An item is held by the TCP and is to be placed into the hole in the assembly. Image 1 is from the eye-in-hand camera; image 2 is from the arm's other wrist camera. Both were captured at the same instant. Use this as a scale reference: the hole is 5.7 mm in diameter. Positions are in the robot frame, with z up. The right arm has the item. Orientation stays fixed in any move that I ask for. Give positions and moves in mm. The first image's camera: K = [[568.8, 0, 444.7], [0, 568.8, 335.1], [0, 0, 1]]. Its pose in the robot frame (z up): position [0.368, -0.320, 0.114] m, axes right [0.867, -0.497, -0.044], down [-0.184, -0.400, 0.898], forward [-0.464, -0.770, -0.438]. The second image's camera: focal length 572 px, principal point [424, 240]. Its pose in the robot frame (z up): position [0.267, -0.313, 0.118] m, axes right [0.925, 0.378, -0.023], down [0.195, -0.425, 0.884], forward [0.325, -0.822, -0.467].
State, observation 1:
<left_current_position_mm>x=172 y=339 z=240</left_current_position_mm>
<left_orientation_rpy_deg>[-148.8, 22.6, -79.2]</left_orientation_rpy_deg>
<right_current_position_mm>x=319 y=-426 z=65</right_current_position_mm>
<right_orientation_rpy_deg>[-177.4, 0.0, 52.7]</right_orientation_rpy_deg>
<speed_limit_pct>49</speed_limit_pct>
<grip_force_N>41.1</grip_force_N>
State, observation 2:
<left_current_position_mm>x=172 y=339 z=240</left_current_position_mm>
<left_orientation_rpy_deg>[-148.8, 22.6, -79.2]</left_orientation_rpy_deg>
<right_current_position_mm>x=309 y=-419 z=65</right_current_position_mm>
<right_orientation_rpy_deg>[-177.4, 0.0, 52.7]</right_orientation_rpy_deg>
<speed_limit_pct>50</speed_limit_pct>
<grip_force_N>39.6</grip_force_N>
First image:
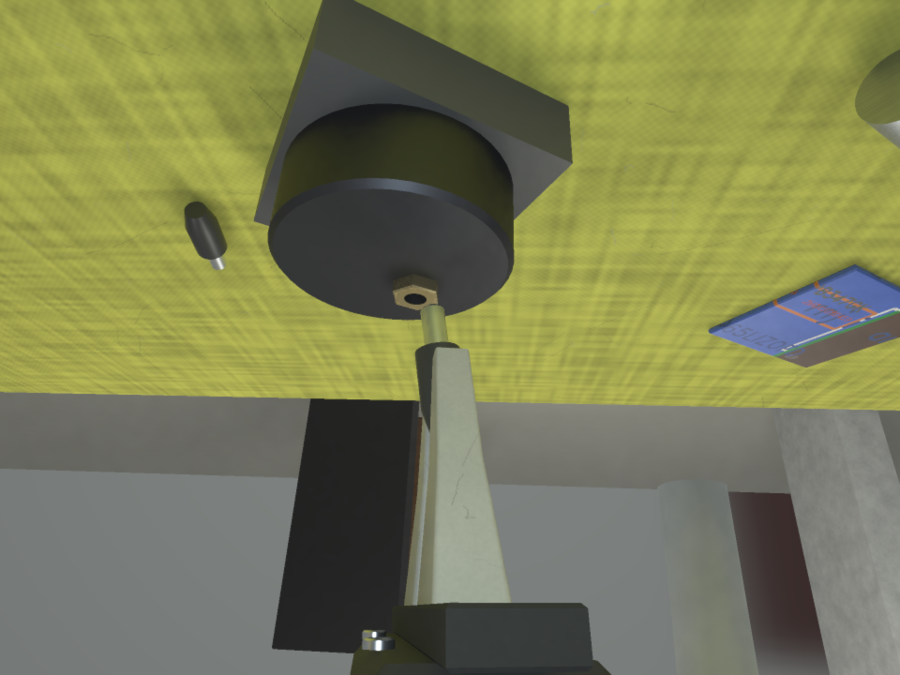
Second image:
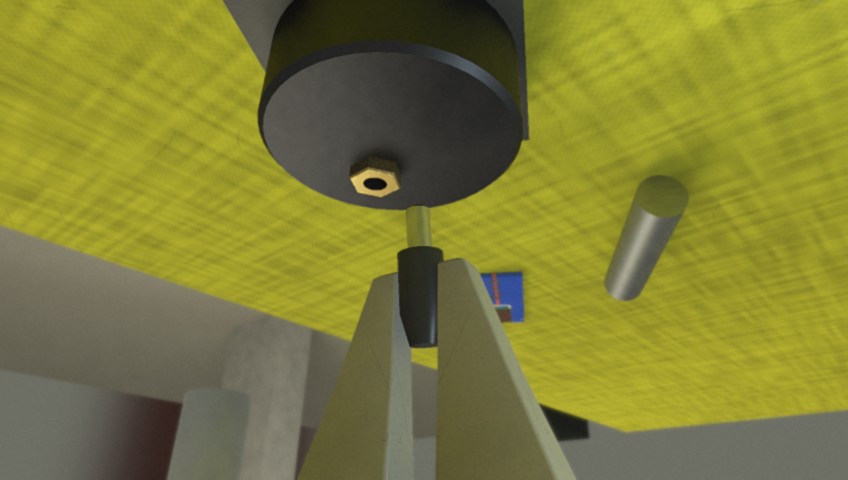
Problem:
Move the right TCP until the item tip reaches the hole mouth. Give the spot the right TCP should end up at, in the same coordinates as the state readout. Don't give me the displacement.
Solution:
x=300 y=-425 z=58

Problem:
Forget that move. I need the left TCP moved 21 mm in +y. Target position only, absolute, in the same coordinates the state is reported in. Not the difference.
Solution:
x=172 y=360 z=240
